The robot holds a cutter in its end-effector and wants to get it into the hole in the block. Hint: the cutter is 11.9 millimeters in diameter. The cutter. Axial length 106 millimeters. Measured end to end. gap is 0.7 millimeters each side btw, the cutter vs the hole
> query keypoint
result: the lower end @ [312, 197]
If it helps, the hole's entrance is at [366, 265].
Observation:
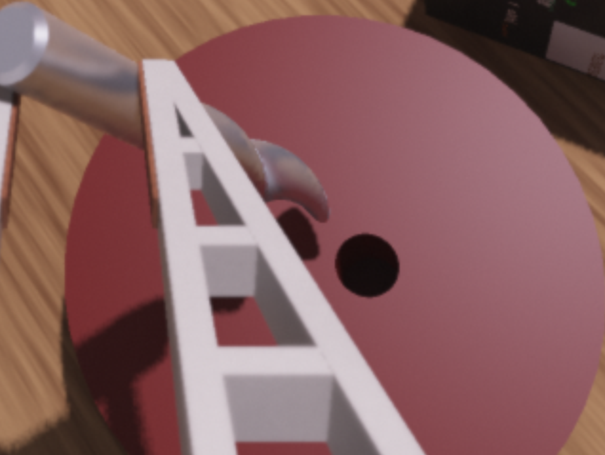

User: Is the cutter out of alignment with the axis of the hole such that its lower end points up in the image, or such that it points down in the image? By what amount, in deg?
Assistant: up, 1 degree
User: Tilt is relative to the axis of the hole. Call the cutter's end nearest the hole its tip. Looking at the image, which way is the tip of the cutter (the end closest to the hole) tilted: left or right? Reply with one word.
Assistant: right
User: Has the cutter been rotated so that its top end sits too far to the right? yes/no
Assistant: no
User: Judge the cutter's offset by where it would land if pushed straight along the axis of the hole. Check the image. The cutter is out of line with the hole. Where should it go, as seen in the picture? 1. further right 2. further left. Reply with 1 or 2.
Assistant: 1
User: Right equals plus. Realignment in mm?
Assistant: 9 mm
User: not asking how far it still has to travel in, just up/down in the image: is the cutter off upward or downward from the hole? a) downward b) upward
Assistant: b
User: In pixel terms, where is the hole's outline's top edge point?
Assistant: [363, 233]
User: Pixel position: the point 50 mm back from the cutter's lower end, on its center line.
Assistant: [200, 139]
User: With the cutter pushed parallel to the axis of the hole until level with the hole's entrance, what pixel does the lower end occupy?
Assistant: [318, 212]
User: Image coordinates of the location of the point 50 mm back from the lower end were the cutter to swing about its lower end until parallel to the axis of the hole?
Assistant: [284, 124]
